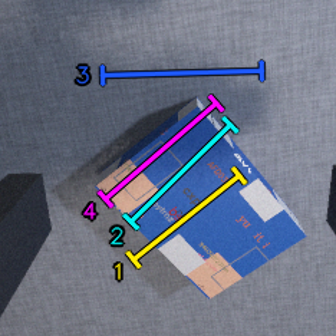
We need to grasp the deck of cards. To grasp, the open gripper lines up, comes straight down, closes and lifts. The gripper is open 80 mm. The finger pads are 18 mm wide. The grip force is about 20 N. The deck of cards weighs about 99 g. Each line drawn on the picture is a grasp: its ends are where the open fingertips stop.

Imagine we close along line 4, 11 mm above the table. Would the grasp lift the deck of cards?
Yes.
